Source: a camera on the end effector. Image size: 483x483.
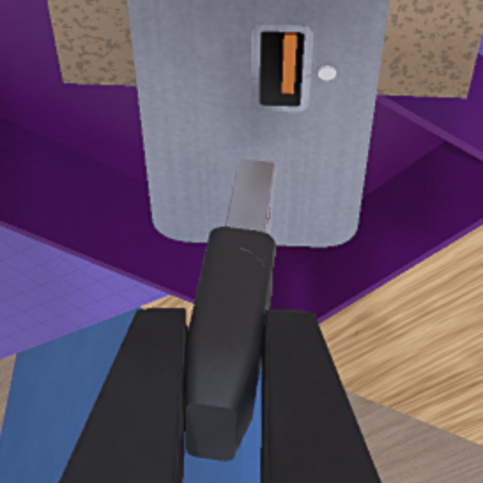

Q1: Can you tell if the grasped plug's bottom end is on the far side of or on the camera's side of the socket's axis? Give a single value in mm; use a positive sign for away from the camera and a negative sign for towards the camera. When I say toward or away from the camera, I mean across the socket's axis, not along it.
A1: +14.2
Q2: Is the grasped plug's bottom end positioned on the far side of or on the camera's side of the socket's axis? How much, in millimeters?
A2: 14.2 mm to the far side
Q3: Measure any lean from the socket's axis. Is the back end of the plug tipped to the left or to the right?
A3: left
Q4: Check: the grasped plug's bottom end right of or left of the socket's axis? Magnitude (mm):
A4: 2.4 mm left
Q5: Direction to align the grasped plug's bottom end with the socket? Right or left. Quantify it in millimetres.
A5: 2.4 mm right
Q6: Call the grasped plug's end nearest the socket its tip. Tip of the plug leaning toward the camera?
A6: No
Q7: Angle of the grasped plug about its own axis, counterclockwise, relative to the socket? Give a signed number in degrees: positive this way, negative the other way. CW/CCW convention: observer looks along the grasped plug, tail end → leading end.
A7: -2
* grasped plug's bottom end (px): (255, 193)
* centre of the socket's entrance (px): (281, 70)
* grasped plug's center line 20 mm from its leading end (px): (230, 327)
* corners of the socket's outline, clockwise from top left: (260, 30), (305, 32), (300, 106), (259, 105)
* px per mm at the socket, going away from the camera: 6.0
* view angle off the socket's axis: 47 degrees
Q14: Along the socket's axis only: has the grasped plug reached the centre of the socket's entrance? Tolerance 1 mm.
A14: no
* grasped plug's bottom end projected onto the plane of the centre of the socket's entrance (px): (258, 147)
